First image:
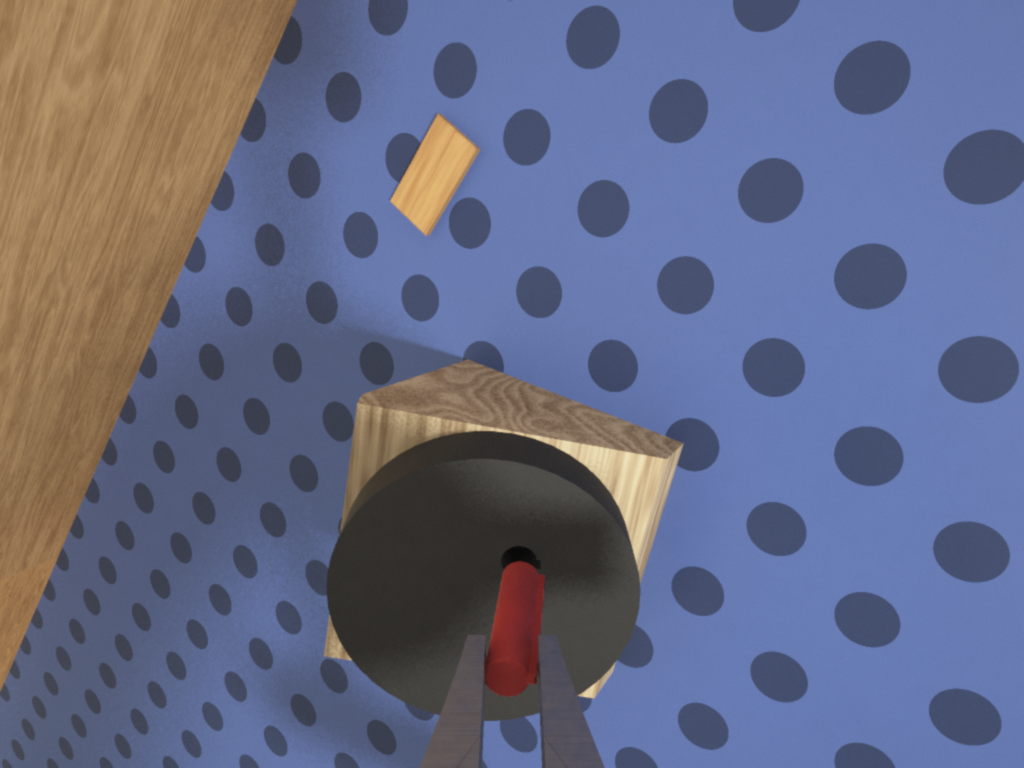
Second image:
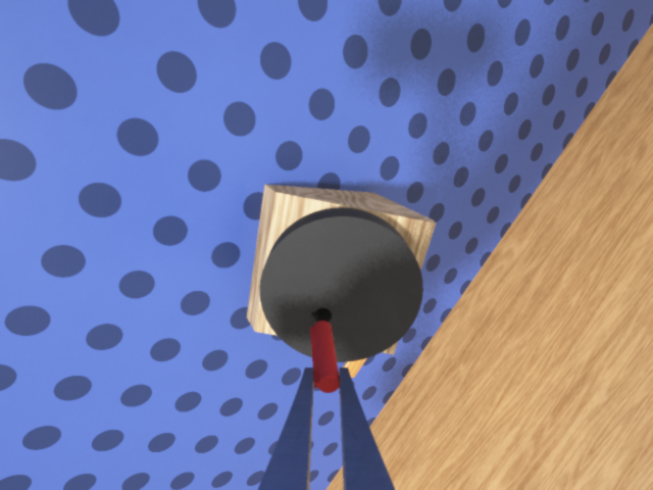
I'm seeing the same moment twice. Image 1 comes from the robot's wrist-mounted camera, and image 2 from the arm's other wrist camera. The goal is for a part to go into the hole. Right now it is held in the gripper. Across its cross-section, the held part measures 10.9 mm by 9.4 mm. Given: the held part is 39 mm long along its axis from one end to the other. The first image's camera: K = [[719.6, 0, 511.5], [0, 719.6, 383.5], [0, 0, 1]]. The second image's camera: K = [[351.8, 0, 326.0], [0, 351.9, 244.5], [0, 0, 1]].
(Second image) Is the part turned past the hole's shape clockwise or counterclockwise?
counterclockwise

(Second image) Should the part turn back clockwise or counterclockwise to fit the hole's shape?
clockwise

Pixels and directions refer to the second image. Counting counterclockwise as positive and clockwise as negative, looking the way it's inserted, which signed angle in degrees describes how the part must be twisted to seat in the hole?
-11°

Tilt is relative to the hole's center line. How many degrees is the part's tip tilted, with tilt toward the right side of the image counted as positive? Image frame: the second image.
-5°

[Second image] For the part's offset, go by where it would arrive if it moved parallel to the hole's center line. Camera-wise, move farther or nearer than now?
Nearer

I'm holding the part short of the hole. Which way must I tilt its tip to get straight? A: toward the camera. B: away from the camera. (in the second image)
B
